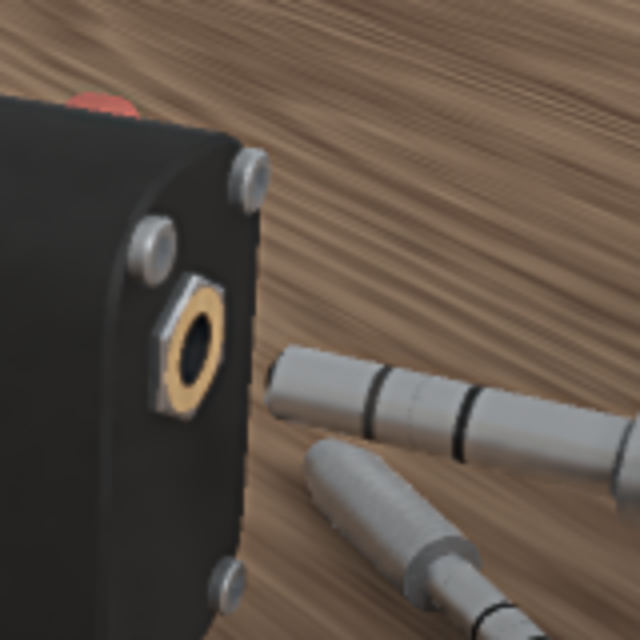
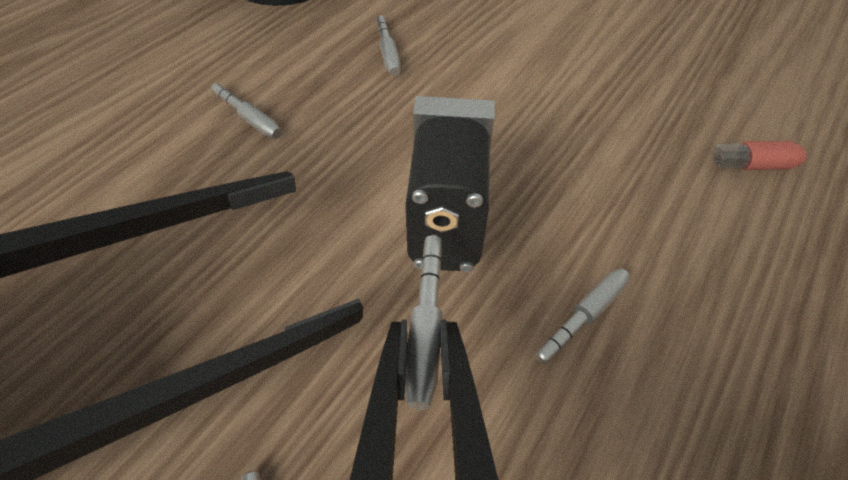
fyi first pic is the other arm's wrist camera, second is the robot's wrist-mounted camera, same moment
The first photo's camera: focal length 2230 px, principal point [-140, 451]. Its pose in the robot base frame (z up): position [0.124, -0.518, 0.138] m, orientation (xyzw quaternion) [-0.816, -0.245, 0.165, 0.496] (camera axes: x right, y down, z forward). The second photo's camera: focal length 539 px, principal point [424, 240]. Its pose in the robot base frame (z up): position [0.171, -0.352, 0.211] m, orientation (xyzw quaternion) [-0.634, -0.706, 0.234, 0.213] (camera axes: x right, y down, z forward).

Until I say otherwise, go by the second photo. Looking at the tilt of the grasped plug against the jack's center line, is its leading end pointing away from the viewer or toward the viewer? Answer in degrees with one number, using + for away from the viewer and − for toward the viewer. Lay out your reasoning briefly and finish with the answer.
If it were straight, the grasped plug would be seen about 53° from end-on
It's seen about 53° from end-on
Its rear end leans 53 - 53 = 0°
Answer: 0
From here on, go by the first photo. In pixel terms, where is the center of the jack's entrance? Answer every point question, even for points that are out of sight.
[195, 349]
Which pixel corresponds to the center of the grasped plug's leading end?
[274, 379]
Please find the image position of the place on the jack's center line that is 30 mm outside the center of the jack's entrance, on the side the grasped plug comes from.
[538, 427]
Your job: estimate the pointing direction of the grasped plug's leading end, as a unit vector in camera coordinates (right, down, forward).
[-0.84, -0.23, 0.50]
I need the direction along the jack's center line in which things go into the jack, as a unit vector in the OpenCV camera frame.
[-0.84, -0.23, 0.50]
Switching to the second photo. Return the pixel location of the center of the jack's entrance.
[441, 221]
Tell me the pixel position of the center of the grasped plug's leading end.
[433, 238]
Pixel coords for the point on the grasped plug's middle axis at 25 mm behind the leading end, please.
[428, 299]
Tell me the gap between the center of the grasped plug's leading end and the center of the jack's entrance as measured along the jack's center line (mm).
8.4 mm
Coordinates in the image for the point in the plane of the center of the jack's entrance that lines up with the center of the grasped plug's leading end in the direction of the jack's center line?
[435, 220]
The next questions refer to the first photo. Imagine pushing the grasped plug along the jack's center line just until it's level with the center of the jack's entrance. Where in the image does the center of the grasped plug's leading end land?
[183, 359]
